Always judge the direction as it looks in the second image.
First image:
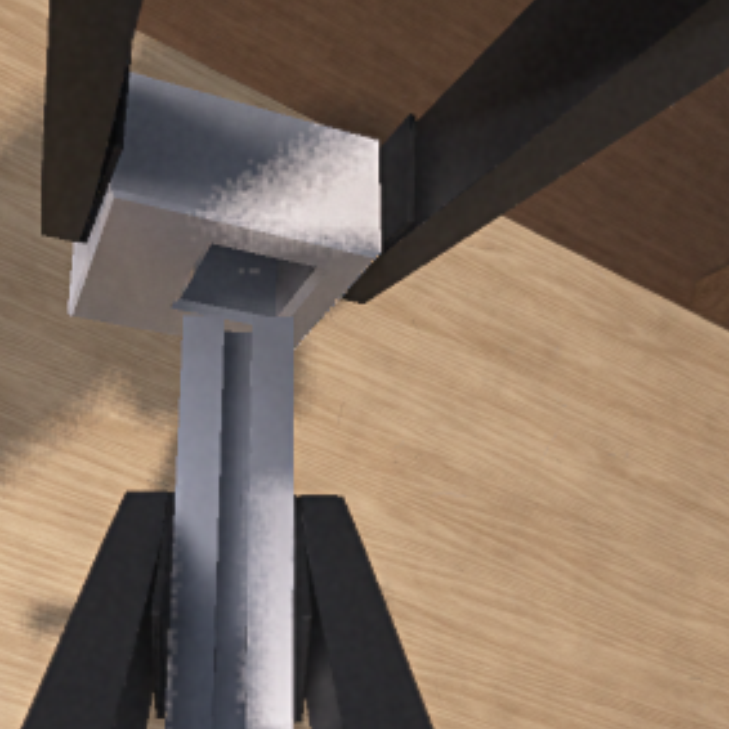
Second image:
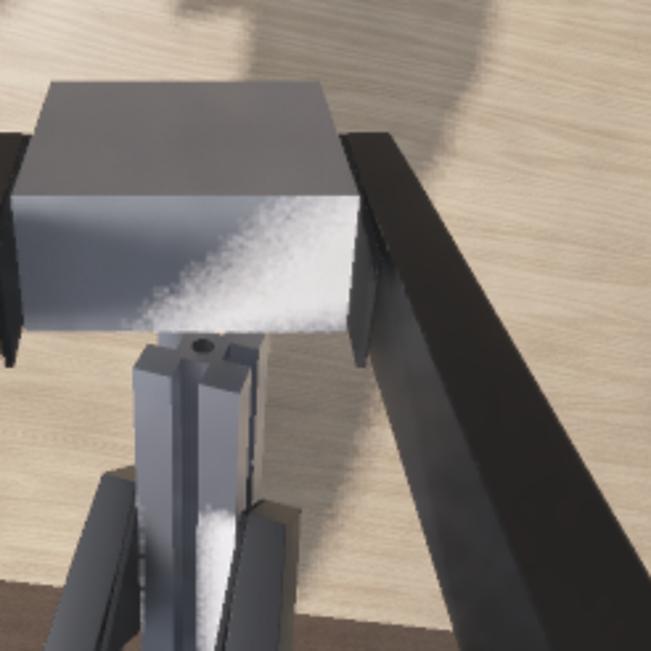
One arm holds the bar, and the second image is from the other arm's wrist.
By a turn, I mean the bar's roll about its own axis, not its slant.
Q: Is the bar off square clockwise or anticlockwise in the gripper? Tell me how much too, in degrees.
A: 0 degrees
